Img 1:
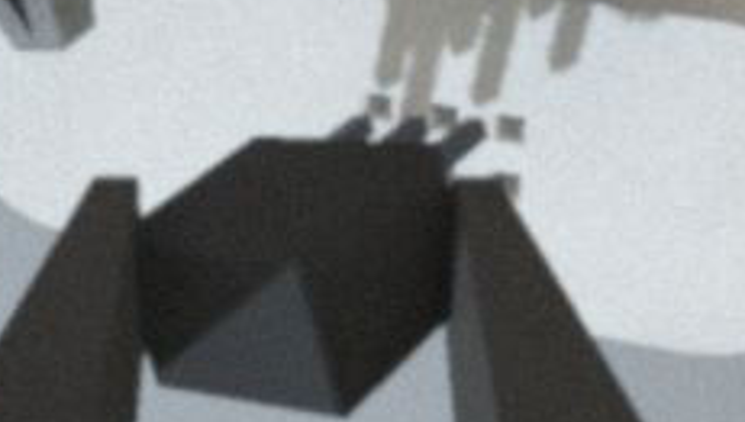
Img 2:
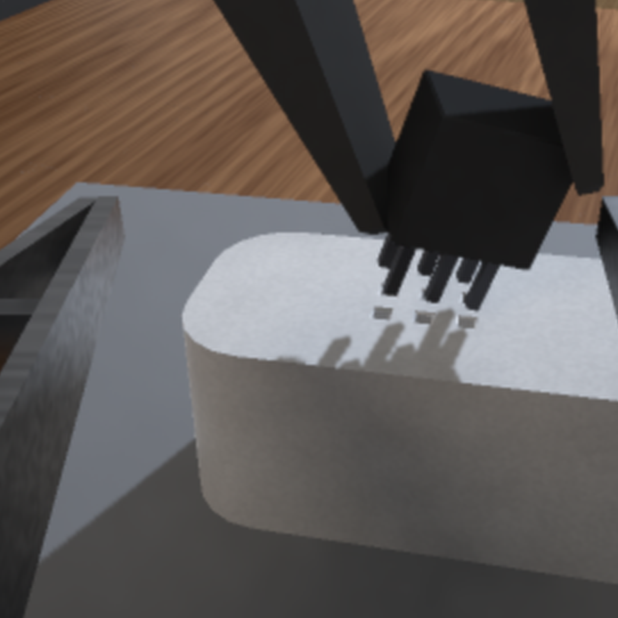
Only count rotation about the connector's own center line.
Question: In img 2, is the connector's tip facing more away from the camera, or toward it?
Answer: away
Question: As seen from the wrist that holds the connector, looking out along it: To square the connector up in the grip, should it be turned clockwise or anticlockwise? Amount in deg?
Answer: 19° clockwise
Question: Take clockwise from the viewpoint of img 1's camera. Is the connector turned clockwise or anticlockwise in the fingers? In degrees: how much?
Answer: 19° anticlockwise
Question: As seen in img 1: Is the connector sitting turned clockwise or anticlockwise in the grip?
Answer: anticlockwise
